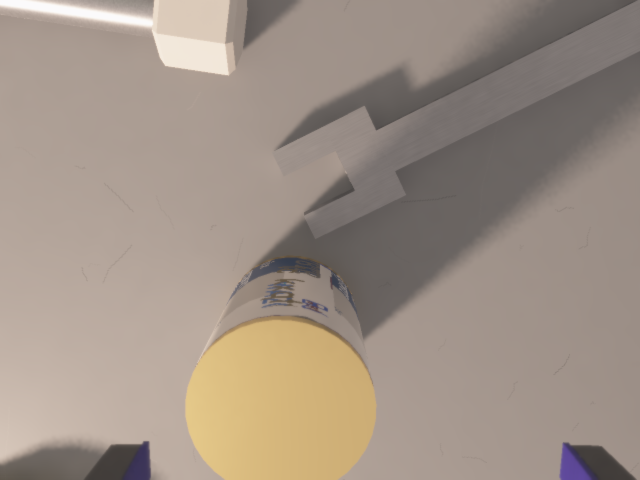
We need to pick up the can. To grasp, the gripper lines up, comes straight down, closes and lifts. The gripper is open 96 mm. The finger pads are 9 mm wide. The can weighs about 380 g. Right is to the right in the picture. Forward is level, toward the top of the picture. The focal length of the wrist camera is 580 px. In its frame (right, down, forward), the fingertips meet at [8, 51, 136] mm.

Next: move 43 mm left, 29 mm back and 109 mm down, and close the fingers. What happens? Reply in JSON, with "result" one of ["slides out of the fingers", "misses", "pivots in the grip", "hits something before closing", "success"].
{"result": "hits something before closing"}
